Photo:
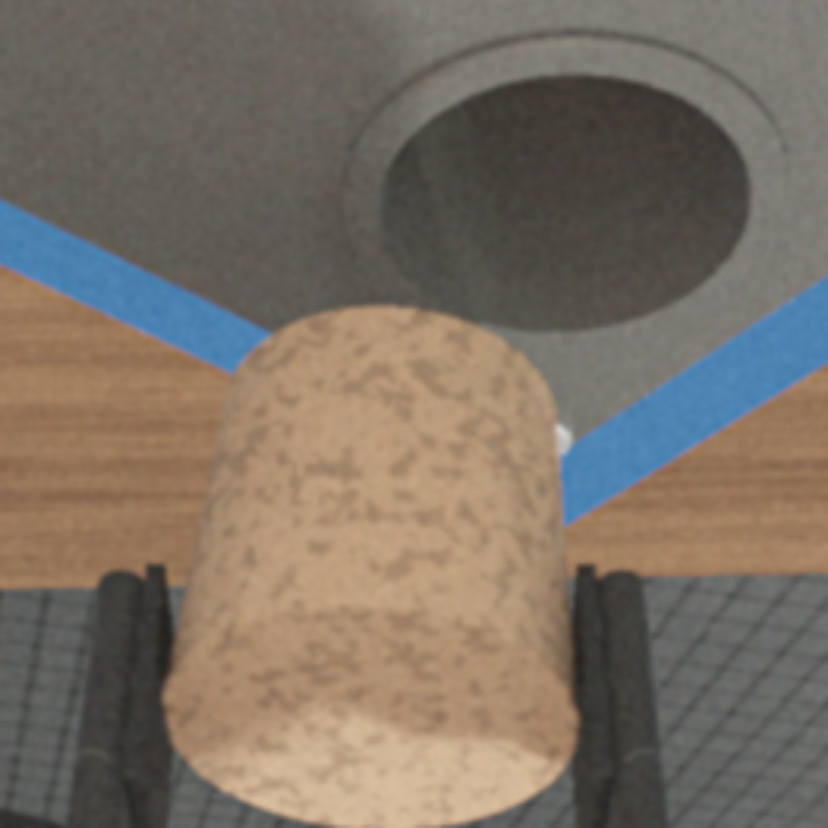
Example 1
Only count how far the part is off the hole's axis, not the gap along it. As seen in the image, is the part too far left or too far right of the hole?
Too far left
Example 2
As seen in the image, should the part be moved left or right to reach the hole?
Right
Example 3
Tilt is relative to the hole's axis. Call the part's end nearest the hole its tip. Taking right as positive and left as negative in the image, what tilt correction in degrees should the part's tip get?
-2°
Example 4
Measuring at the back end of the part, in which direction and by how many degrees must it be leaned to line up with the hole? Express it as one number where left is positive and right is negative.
-2°
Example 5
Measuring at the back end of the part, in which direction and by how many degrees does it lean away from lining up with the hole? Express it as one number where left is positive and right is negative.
+2°
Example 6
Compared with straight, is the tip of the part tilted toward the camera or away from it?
The tip is tilted 5° away from the camera.
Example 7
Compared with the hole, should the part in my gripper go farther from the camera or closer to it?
It should go closer to the camera.
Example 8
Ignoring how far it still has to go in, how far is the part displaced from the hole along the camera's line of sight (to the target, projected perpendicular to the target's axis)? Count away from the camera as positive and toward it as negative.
+10 mm
